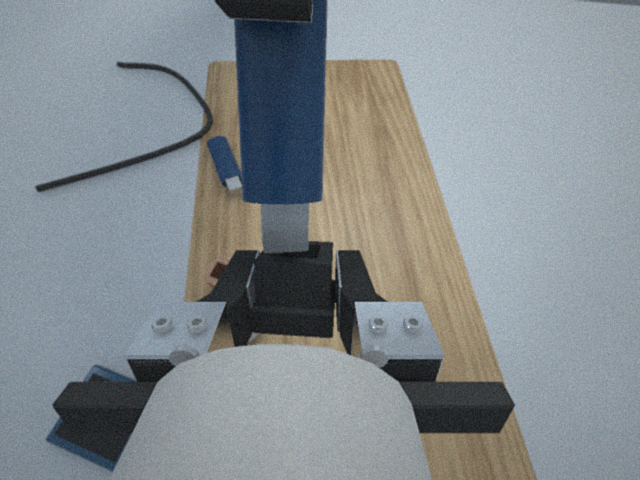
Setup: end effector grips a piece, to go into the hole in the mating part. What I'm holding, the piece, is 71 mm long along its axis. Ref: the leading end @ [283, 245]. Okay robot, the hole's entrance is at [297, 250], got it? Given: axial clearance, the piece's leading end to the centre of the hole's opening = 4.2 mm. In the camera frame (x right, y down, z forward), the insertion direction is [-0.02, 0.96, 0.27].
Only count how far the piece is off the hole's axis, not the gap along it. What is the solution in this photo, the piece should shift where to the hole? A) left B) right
B
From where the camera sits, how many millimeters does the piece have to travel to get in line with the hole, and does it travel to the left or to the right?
4.3 mm, to the right
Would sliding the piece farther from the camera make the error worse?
No
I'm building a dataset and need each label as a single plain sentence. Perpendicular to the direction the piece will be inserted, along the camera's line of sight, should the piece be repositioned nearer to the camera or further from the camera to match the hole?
It should be repositioned further from the camera.
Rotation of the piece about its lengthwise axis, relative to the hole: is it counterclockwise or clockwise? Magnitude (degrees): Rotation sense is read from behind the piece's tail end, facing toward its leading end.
counterclockwise, 17 degrees
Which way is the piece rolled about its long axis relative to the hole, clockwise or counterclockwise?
counterclockwise
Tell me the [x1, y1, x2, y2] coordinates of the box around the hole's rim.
[271, 243, 320, 258]
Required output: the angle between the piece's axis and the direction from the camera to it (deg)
72 degrees
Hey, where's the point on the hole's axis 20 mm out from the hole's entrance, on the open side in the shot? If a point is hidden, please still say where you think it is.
[298, 188]
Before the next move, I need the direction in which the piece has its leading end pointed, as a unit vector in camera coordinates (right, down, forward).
[-0.02, 0.96, 0.27]
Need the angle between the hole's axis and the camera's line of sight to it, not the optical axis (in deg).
72 degrees
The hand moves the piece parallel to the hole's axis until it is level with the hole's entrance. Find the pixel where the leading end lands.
[283, 259]
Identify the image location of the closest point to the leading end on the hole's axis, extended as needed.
[297, 237]
